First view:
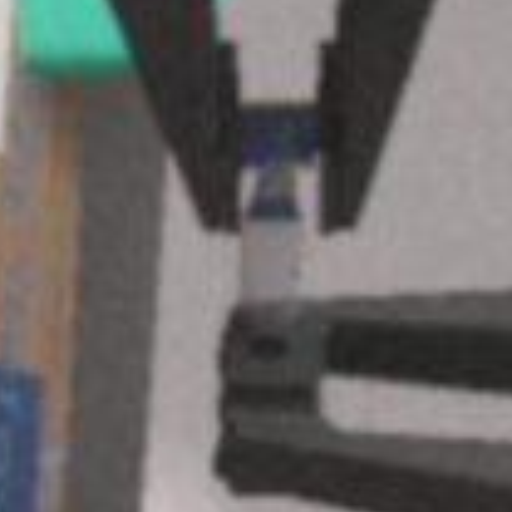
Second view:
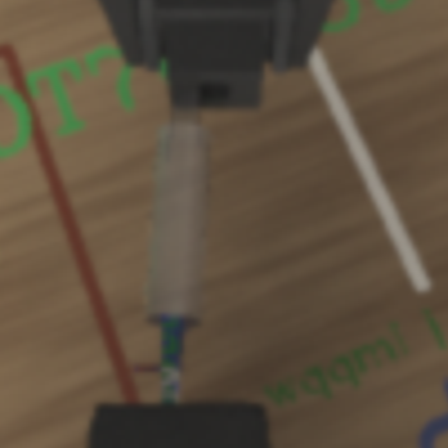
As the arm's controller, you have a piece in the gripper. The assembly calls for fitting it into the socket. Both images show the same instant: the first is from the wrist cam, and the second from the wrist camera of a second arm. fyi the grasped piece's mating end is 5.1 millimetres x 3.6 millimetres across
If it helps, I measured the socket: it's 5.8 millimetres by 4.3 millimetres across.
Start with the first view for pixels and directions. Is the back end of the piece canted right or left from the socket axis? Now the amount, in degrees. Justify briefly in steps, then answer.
Leading end at (266, 327)
30 mm back along its center line: (273, 208)
If it were straight, that would be at (259, 212)
The difference has a component of 14.3 px right
At about 7.48 px/mm, that's 14.3 / 7.48 = 1.9 mm
Its back end leans asin(1.9 / 30) = 4° that way, so its leading end points left
Answer: right, 4 deg
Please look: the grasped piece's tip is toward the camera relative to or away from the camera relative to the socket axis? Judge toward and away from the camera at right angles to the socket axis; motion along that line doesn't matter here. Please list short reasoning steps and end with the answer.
The first view: leading end at (266, 327), socket at (269, 348)
The second view: leading end at (186, 94), socket at (215, 91)
Let g be the gap along the axis, d the offset away from the first view's camera, and s the offset to the right in the first view
s ≈ -0.3 mm
In the first view it looks 3.3 mm out along the axis: 0.49 g + 0.87 d = 3.3
In the second view it looks 0.4 mm out along the axis: 0.94 g + 0.03 d - 0.35 s = 0.4
Solving: g = 0.2 mm, d = 3.7 mm
Answer: away
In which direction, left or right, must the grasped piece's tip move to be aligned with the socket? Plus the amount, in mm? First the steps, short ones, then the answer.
Leading end at (266, 327), socket at (269, 348)
Gap along the axis ≈ 0.3 mm
Pushed straight in, it lands at (266, 328)
Its miss has a component of 1.8 px left
Scale that way ≈ 6.47 px/mm
Offset = 1.8 / 6.47 = 0.3 mm
Answer: right, 0.3 mm
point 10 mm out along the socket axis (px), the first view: (267, 315)
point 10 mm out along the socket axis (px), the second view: (213, 167)
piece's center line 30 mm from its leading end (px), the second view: (172, 334)
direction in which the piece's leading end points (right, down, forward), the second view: [0.06, -0.89, 0.45]
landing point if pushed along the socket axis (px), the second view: (186, 92)
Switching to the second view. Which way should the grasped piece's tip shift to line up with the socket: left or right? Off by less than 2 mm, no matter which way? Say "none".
right
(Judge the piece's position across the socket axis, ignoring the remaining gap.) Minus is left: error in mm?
-3.6 mm
